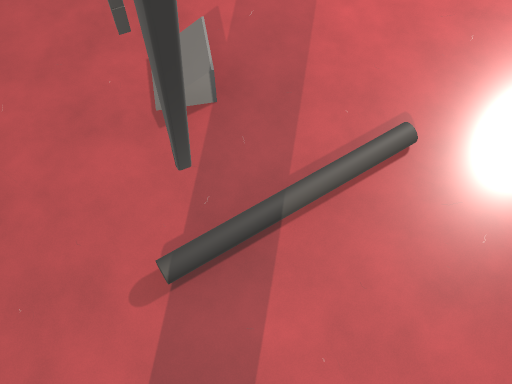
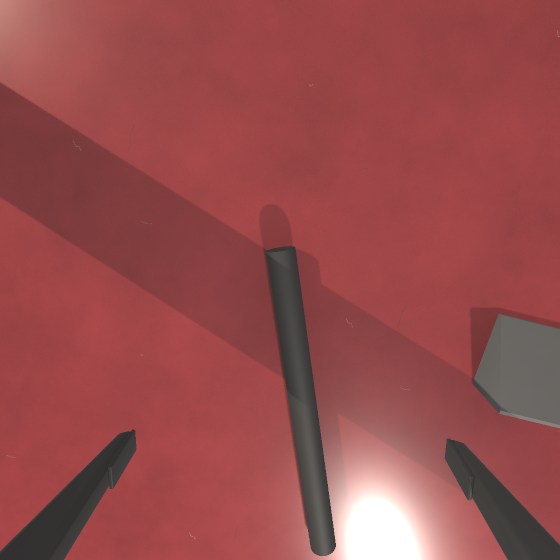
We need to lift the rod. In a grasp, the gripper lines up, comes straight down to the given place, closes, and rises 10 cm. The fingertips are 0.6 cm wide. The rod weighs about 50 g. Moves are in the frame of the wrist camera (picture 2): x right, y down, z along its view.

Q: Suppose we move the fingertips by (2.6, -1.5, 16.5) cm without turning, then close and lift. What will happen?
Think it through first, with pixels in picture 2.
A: Open fingertips: (264, 317) and (384, 320)
Their height above the table: 0.5 cm
Way in: clear.
The fingers overlap it by 1.3 cm from their tips.
Width at the pads: 1.7 cm
Once gripped, the pads press on it head-on.
Weight: about 50 g
Center of mass: (303, 409), 6.2 cm horizontally from the middle of where it's gripped
The pads can hold that.
Answer: It's held firmly, and lifts cleanly.

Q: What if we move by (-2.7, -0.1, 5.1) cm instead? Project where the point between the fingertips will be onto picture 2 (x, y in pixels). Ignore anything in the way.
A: (213, 386)
